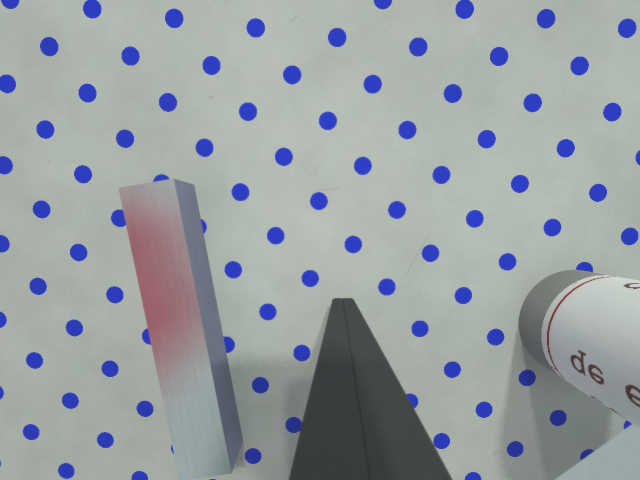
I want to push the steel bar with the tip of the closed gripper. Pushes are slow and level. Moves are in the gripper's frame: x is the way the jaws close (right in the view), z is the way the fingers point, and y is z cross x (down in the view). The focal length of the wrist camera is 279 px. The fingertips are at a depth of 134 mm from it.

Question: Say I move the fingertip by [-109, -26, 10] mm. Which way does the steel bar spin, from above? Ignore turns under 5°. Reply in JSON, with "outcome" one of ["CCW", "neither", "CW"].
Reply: {"outcome": "CCW"}

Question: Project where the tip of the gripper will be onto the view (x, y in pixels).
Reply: [111, 247]

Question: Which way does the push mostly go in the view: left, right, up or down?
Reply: left

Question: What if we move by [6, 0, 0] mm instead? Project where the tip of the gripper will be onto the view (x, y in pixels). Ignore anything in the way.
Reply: [354, 301]
